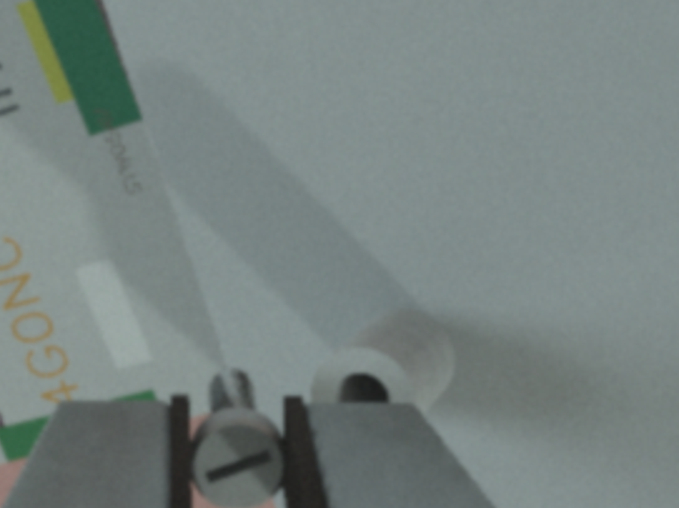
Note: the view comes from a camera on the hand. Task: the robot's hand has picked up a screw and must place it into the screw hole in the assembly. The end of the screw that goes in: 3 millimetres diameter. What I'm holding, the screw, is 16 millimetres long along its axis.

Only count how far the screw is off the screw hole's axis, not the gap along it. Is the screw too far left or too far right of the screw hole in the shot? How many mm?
Left, 8.1 mm

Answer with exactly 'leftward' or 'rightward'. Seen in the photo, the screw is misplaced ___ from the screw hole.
leftward

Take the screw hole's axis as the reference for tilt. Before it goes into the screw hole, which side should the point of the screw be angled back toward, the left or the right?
It should be angled back toward the right.

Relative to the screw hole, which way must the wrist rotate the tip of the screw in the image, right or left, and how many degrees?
Right, 20.5 degrees

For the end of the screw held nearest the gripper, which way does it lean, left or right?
right
